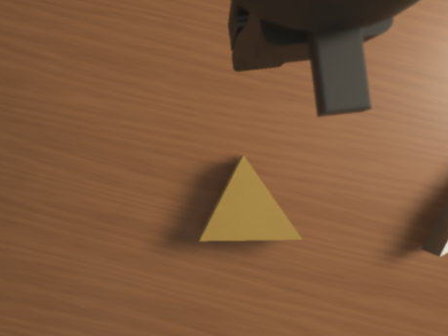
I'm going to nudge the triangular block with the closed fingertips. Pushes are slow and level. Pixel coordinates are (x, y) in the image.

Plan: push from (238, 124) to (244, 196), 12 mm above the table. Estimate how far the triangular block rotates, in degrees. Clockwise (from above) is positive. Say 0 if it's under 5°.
0
